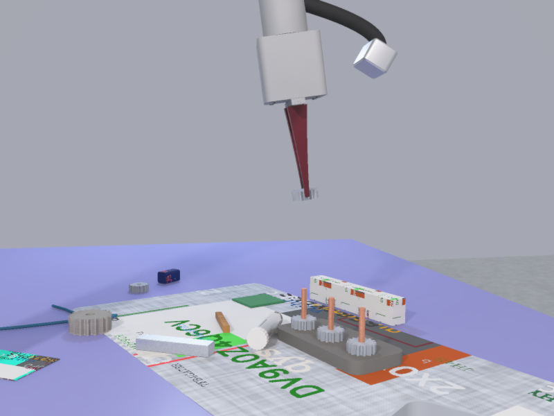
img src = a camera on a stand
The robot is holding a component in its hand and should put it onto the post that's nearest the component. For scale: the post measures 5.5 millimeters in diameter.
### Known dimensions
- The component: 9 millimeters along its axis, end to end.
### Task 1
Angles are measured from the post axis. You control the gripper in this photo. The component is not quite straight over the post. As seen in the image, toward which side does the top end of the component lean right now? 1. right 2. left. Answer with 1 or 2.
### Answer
2
